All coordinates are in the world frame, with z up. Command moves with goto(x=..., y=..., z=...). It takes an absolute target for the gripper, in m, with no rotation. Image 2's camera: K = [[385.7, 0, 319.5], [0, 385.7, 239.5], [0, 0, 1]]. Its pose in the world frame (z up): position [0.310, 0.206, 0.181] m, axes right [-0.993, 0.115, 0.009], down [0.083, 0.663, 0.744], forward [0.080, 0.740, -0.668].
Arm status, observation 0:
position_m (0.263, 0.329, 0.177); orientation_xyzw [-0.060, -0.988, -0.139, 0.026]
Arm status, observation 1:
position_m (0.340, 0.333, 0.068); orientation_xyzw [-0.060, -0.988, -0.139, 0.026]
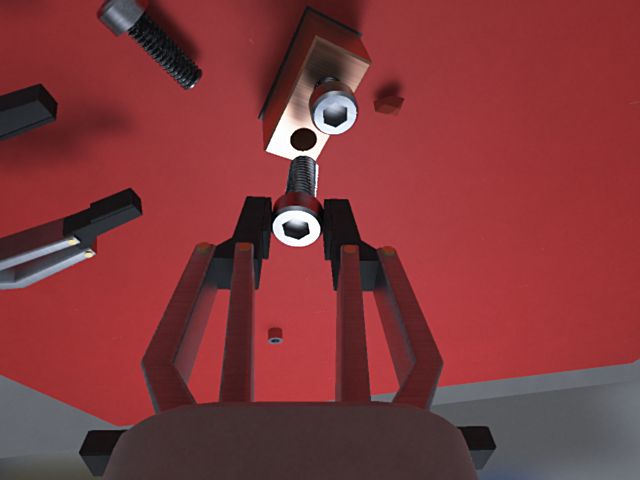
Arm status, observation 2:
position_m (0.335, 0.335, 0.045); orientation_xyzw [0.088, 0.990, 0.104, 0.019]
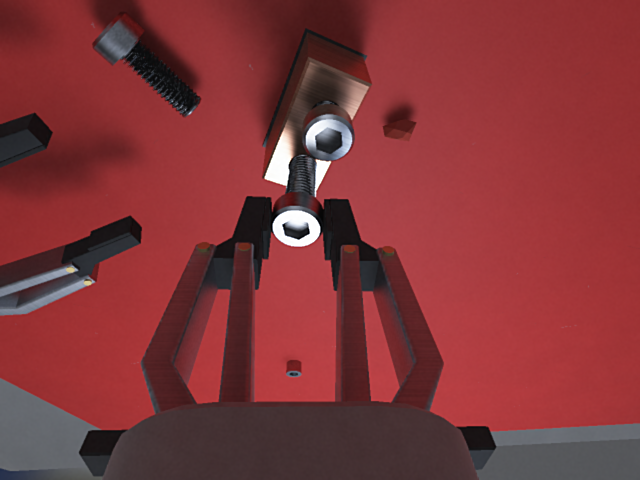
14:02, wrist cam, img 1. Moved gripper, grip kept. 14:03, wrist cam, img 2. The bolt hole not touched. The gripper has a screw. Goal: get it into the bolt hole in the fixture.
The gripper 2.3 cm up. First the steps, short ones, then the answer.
Now at (0.335, 0.335, 0.045)
Move by (0.000, 0.000, 0.023)
x: 0.335 + 0.000 = 0.335
y: 0.335 + 0.000 = 0.335
z: 0.045 + 0.023 = 0.068
Answer: goto(x=0.335, y=0.335, z=0.068)
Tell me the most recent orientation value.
[0.088, 0.990, 0.104, 0.019]
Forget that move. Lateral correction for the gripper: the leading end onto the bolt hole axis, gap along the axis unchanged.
goto(x=0.336, y=0.336, z=0.045)
